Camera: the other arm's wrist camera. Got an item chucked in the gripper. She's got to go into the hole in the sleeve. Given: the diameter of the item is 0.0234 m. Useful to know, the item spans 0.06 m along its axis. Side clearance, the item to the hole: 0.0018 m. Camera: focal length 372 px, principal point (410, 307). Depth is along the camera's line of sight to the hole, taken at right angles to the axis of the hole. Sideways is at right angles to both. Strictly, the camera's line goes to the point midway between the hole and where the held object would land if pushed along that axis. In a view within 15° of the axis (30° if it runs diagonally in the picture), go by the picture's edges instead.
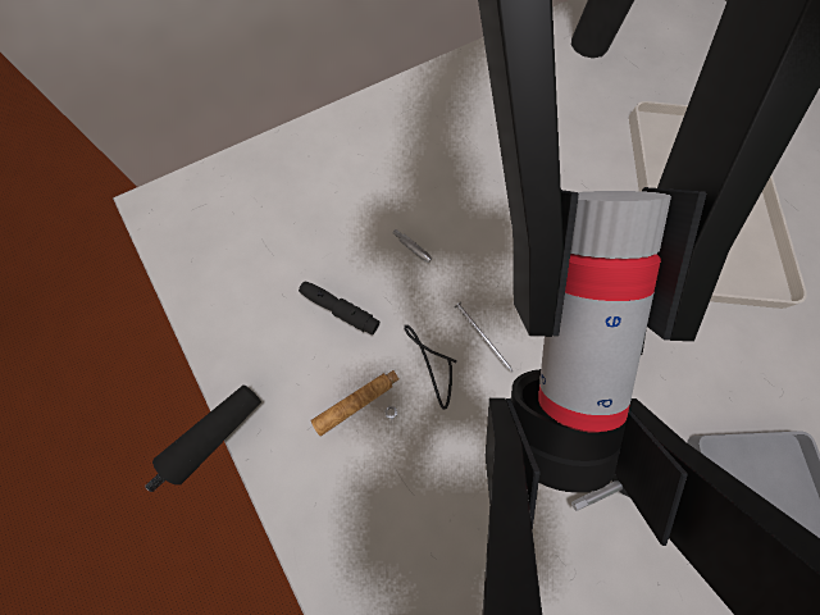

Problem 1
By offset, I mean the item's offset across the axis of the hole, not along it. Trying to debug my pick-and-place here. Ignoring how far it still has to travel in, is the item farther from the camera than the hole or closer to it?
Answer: Closer
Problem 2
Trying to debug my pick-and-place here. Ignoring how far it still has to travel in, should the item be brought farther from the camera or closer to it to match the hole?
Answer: Farther
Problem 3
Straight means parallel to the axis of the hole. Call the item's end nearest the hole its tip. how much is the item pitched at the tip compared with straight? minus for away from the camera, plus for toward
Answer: -3°
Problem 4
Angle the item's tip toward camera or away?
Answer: toward
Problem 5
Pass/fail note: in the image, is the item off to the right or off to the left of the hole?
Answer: Off to the right
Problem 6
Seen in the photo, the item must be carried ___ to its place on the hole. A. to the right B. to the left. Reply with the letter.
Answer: B
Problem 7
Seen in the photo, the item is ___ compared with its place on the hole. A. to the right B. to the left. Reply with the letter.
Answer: A
